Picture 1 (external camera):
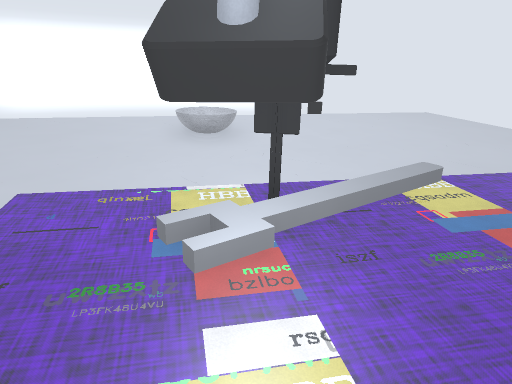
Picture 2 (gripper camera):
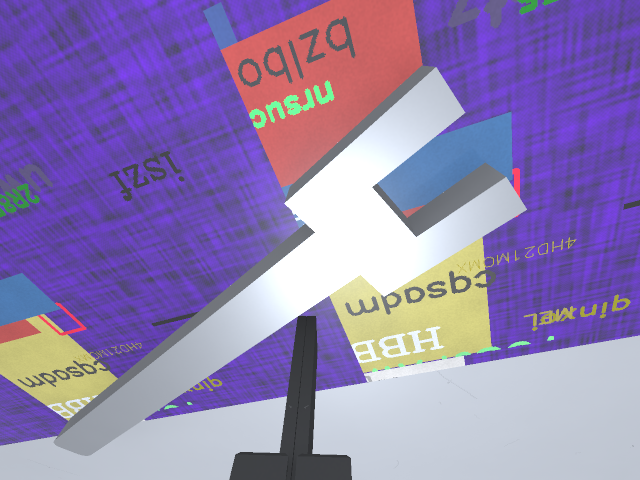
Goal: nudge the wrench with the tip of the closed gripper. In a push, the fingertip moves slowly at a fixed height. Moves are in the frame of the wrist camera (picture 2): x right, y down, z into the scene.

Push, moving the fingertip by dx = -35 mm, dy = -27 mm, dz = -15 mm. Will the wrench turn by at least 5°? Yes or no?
Yes
